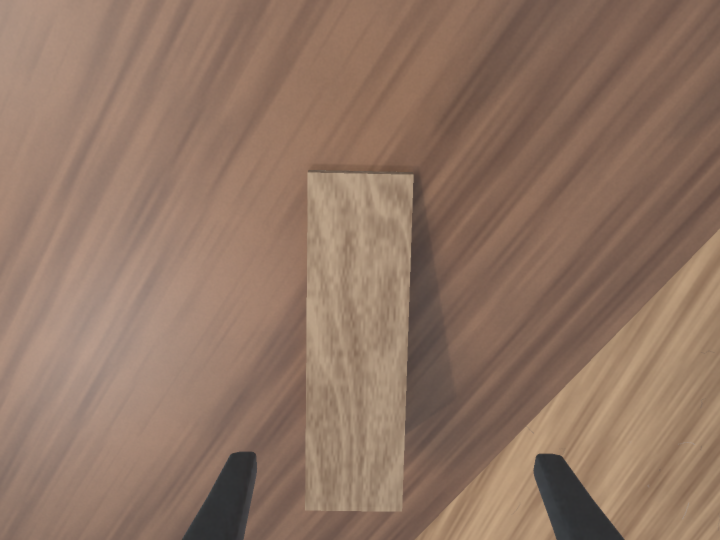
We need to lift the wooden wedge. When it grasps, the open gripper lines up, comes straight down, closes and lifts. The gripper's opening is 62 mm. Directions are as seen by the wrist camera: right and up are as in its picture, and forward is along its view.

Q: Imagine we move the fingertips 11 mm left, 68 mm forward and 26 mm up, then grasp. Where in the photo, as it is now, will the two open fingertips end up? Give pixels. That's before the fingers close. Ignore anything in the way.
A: (260, 320) and (443, 322)

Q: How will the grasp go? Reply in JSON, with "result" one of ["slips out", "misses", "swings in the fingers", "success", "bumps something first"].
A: {"result": "success"}

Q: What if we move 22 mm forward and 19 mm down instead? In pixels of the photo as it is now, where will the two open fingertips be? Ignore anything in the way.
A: (271, 509) and (509, 511)

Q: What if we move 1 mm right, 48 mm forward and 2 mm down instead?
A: (289, 416) and (493, 417)

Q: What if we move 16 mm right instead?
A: (326, 462) and (604, 463)

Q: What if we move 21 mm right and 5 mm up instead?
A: (352, 437) and (629, 439)

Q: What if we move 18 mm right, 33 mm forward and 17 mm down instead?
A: (341, 485) and (563, 487)

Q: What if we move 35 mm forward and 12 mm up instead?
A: (278, 378) and (498, 380)
